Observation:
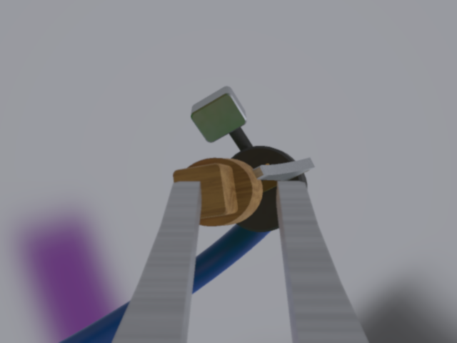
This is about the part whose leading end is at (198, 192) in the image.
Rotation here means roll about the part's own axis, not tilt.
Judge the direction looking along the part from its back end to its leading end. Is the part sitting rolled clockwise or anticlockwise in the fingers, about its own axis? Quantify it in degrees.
17° anticlockwise
